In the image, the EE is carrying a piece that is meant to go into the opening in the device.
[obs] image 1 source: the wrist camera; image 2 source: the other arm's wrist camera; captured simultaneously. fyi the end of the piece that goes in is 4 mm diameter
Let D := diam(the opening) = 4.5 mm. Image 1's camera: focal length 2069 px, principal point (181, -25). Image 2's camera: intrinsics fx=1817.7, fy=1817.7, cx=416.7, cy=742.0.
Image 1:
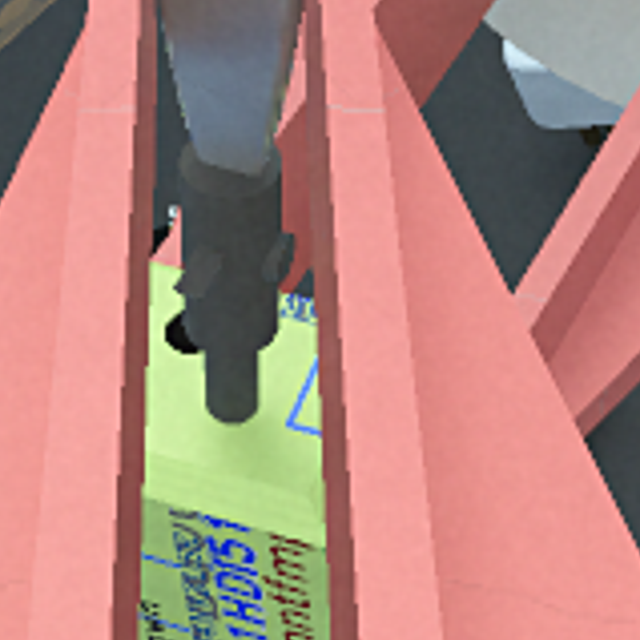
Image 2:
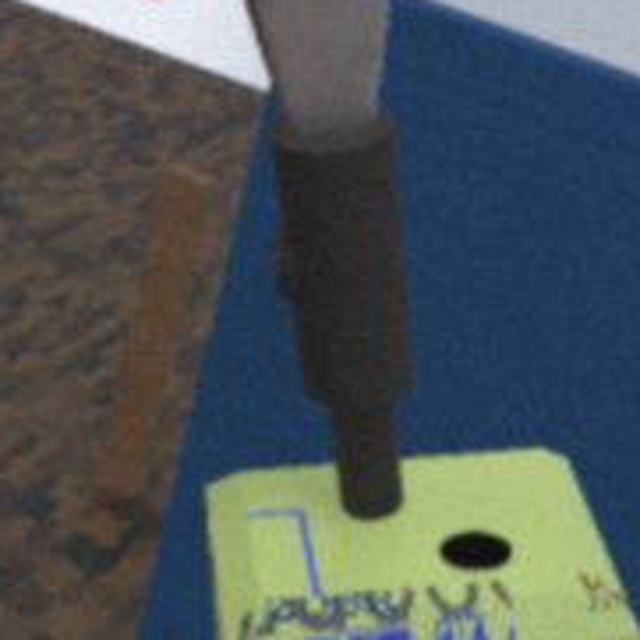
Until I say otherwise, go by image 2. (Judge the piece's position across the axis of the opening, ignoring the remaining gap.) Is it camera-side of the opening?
No.
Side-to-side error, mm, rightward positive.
-6.3 mm
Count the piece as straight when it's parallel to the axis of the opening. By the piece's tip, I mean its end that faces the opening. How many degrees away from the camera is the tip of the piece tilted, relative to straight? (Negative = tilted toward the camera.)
3°
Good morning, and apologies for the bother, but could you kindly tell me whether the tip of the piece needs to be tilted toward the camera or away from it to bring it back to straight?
Toward
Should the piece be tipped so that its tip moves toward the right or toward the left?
Its tip should move toward the left.
